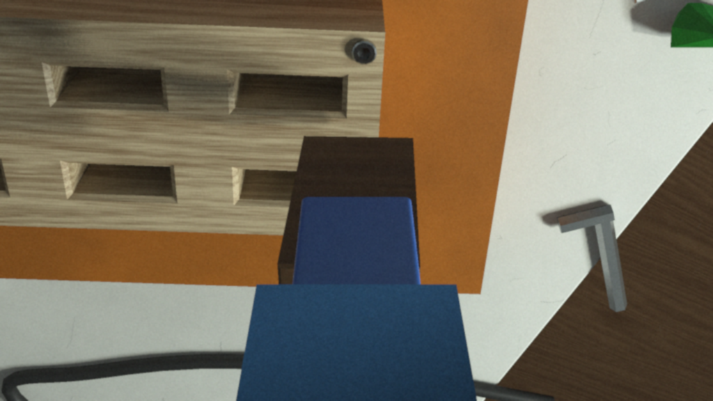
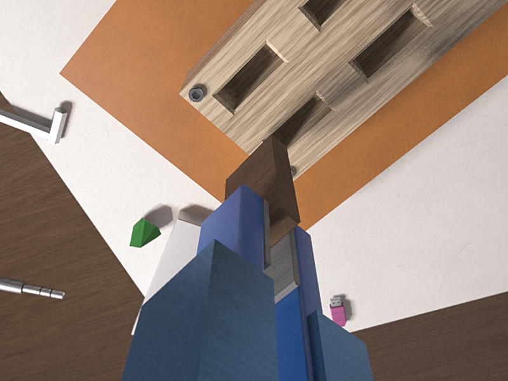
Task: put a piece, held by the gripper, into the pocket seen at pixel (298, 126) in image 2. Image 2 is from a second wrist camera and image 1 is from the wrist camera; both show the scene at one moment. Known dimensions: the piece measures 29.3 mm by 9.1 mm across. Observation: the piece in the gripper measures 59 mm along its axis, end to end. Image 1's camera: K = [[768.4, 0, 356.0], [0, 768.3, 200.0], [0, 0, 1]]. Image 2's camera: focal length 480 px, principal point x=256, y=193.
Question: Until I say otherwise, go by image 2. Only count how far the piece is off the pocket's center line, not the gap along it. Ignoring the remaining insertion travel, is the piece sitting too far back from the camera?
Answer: Yes.
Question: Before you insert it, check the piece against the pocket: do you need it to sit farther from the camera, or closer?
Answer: Closer
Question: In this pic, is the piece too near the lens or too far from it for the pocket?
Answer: Too far
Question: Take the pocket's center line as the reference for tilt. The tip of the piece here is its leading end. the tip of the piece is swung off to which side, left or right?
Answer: left
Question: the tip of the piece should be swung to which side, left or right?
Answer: right
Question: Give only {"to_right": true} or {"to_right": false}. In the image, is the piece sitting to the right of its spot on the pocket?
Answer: {"to_right": false}
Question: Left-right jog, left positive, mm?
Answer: -20.5 mm
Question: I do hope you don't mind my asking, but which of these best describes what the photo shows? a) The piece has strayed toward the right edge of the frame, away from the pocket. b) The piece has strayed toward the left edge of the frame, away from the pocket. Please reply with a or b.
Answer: b
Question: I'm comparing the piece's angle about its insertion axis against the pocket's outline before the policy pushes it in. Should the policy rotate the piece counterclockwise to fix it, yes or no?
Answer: No.
